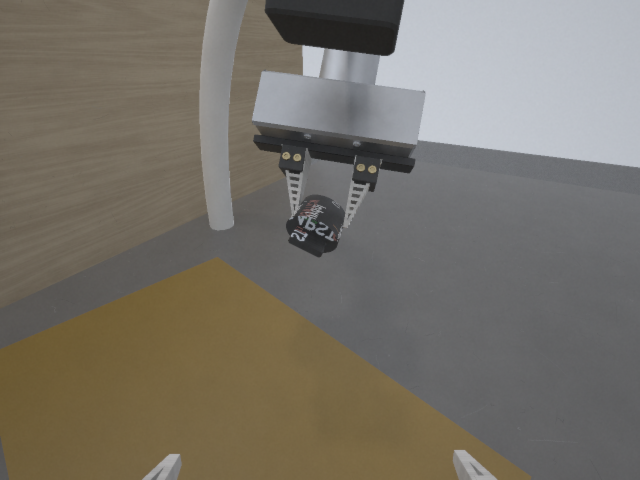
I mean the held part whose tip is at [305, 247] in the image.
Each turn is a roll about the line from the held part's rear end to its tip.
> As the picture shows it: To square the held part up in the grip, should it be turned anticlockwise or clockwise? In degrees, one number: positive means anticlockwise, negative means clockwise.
18

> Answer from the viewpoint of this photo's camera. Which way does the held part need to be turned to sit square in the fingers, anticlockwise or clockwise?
anticlockwise

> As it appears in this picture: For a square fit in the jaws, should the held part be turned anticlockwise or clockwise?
anticlockwise
